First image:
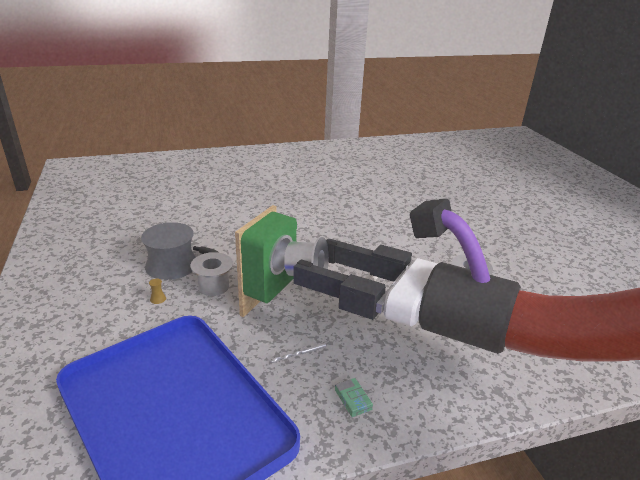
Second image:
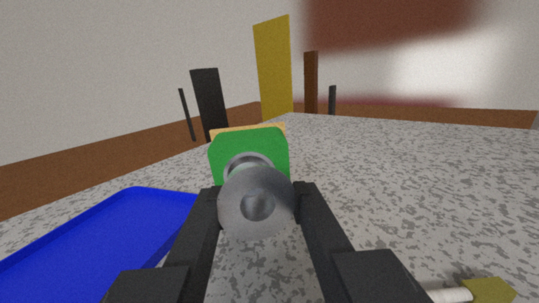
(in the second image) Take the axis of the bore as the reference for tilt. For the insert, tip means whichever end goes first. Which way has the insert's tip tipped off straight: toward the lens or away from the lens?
Away from the lens, by 12°.
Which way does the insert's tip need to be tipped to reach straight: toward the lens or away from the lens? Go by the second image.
Toward the lens, by 12°.
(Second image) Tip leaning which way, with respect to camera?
Away from the camera.
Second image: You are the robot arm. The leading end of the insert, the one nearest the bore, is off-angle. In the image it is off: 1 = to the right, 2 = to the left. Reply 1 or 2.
2
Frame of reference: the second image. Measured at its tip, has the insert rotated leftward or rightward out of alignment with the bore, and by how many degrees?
Leftward, 9°
